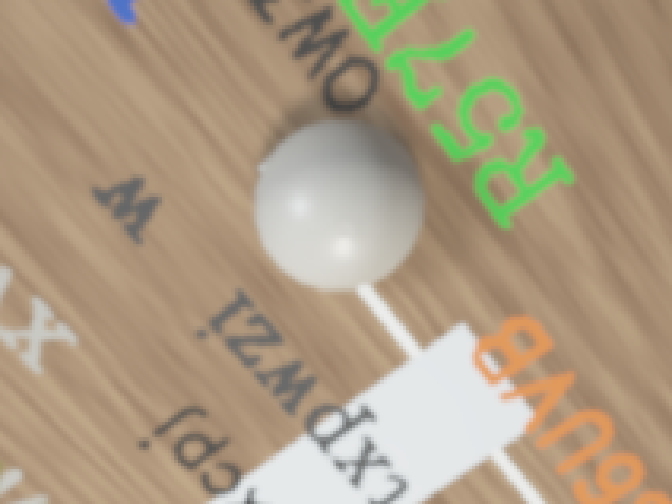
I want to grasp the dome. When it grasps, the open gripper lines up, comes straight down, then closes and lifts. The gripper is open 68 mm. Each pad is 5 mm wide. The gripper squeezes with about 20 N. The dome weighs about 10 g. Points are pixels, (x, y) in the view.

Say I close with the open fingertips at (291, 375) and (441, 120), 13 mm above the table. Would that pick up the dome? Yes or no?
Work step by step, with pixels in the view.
Way in: clear.
The fingers overlap it by 6 mm from their tips.
They meet a corner or a slope.
That's too steep for friction to hold.
Answer: No
